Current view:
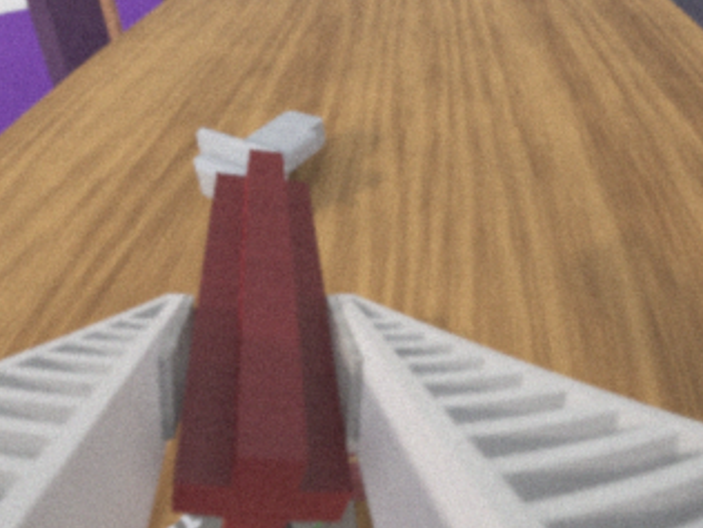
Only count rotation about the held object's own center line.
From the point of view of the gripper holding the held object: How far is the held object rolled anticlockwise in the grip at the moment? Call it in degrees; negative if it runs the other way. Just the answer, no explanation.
-7

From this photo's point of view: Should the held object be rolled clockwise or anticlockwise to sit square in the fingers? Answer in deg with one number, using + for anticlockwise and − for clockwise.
7

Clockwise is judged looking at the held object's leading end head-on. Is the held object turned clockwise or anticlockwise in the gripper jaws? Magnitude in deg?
Anticlockwise, 7 deg
